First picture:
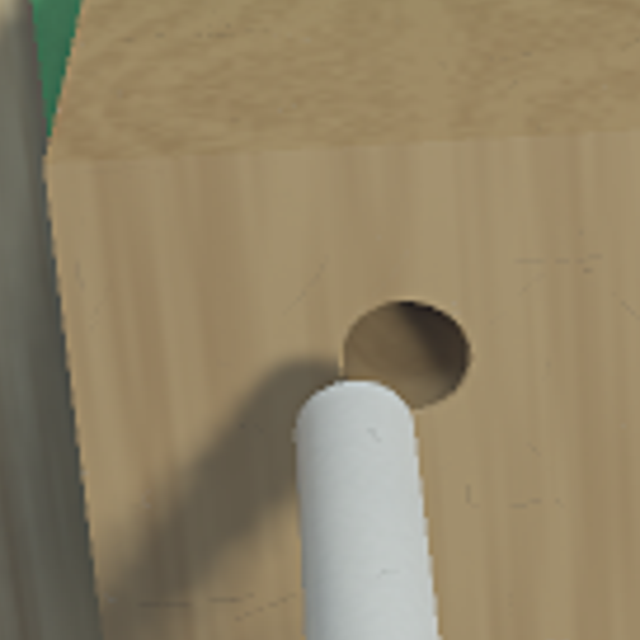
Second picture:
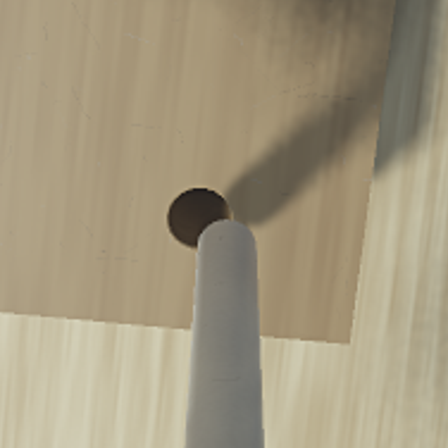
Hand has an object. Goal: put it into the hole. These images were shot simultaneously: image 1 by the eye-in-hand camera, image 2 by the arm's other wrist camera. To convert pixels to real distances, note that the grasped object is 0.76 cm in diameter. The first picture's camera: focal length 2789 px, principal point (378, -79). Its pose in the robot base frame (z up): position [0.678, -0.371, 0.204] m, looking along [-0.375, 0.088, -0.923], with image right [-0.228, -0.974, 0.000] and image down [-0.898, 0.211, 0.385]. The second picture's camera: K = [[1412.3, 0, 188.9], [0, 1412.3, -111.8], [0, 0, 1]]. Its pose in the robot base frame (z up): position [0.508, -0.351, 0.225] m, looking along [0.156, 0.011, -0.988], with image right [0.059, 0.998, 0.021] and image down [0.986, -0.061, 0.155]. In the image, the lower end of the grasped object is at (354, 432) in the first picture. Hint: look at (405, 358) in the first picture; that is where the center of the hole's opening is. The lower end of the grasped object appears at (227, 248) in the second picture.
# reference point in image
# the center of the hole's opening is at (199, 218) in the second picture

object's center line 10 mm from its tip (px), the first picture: (362, 525)
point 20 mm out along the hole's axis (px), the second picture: (204, 282)
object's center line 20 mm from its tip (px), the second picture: (226, 315)
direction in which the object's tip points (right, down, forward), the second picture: [0.03, -0.14, 0.99]
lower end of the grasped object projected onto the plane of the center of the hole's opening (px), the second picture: (224, 221)
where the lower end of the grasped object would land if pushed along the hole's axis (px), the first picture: (355, 359)
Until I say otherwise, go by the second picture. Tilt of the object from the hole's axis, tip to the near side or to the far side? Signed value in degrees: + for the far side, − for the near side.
1
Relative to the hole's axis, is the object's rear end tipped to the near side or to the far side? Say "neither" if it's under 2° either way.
neither
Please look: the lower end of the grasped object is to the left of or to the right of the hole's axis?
right
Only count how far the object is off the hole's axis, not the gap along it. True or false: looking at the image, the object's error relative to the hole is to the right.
True
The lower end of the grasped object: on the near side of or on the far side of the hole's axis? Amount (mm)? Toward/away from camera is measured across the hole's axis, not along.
0.8 mm to the far side
